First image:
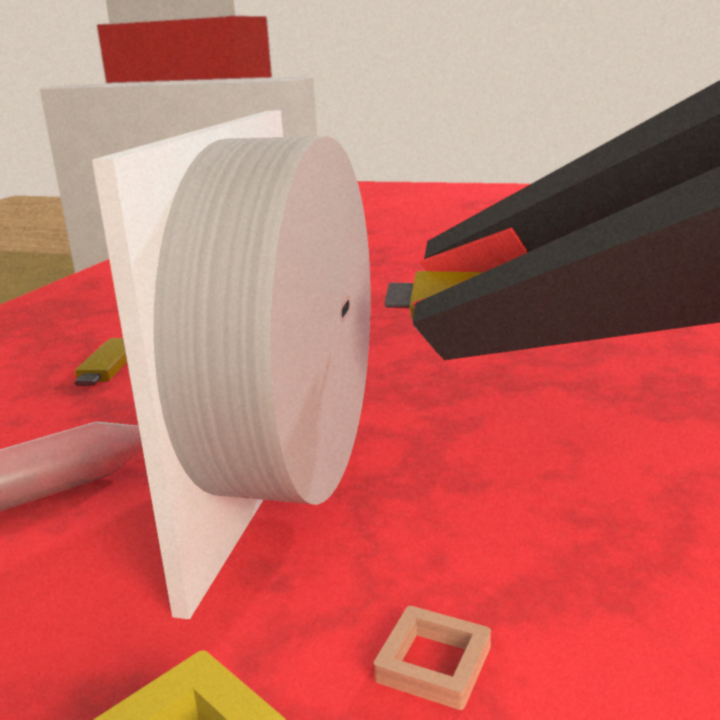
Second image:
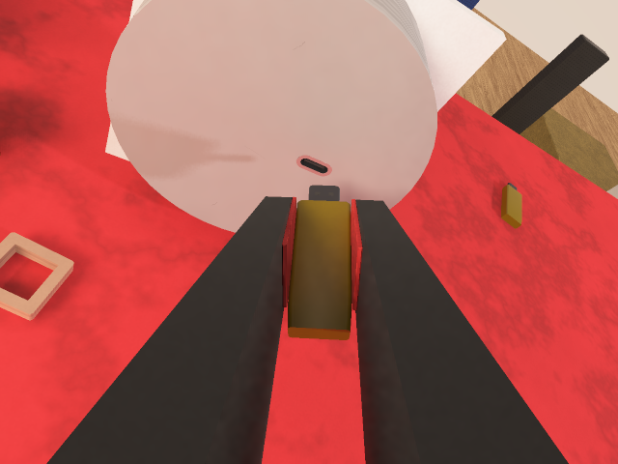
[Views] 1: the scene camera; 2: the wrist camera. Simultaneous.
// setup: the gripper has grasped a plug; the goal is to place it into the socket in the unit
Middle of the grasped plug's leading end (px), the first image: [387, 294]
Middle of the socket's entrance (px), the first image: [345, 308]
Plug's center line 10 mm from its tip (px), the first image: [425, 295]
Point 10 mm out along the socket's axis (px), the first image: [382, 309]
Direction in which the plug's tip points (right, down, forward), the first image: [-0.97, -0.04, 0.22]
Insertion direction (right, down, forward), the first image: [-0.97, -0.04, 0.22]
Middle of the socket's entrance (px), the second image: [314, 165]
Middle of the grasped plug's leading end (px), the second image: [324, 188]
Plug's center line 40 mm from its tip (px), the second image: [319, 324]
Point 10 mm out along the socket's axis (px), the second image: [312, 190]
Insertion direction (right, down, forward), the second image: [0.05, -0.79, 0.62]
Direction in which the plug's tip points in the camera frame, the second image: [0.05, -0.79, 0.62]
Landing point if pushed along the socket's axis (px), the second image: [325, 160]
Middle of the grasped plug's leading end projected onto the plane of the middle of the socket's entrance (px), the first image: [346, 293]

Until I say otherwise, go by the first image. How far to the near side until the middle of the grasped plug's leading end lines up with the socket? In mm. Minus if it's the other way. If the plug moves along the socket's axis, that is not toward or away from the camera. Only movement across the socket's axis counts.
0.5

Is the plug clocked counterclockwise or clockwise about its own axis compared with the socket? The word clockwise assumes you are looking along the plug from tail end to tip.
Counterclockwise

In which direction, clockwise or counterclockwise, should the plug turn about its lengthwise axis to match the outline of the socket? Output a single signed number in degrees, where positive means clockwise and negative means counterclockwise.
28

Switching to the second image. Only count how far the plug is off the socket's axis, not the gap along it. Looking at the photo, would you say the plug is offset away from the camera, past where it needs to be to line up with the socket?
No

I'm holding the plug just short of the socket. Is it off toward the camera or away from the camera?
It's off toward the camera.
